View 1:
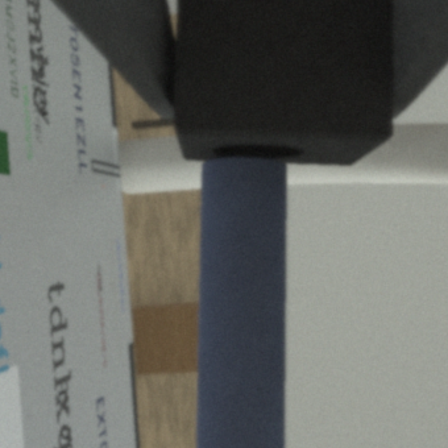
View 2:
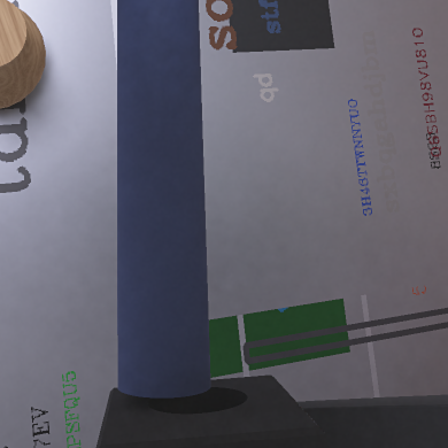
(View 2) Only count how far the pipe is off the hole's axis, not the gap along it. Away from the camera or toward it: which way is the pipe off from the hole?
away

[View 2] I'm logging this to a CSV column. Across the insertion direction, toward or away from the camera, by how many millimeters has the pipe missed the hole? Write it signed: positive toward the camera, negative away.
-1.9

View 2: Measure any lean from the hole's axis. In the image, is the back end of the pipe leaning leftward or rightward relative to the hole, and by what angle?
Rightward, 3°

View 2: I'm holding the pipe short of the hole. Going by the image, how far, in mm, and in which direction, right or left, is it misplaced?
4.7 mm, left
